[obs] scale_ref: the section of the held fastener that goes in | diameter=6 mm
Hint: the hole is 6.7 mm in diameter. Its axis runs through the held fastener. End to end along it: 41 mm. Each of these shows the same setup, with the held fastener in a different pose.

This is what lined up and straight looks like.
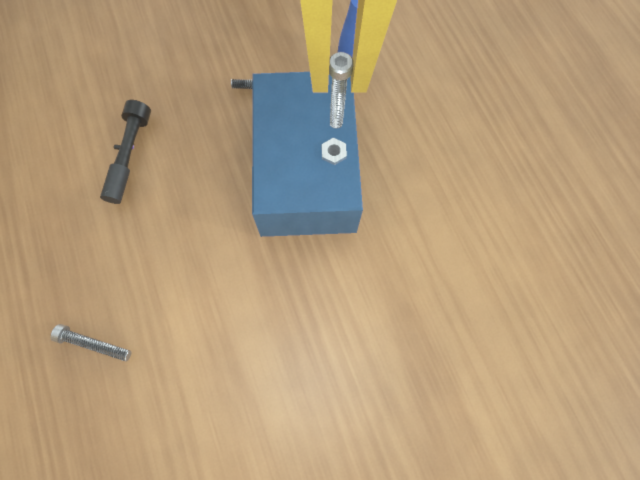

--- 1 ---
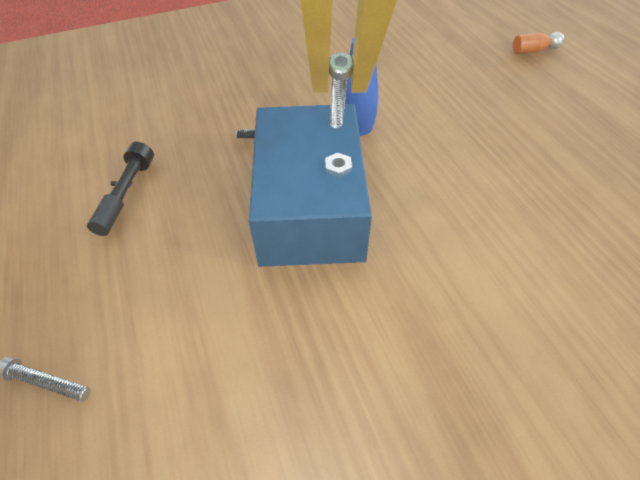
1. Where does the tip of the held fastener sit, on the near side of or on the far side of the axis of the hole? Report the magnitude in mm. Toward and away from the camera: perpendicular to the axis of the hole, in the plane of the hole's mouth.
far side, 5.6 mm
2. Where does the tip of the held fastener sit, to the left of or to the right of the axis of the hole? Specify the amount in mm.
left, 1.5 mm

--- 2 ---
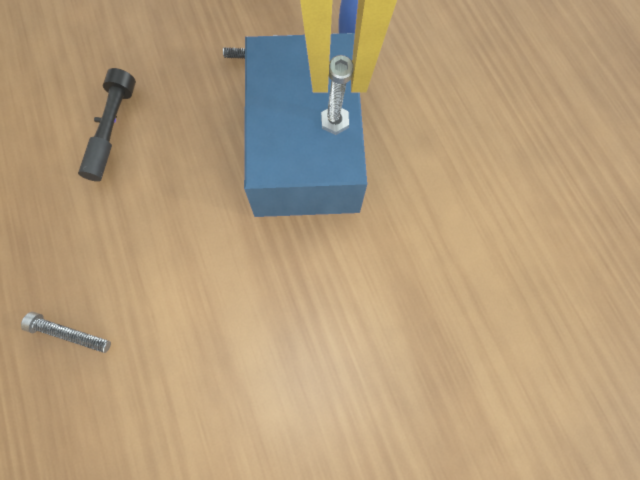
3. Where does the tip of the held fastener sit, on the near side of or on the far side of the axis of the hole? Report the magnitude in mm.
far side, 0.9 mm
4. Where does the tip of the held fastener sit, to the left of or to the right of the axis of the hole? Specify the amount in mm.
left, 0.9 mm
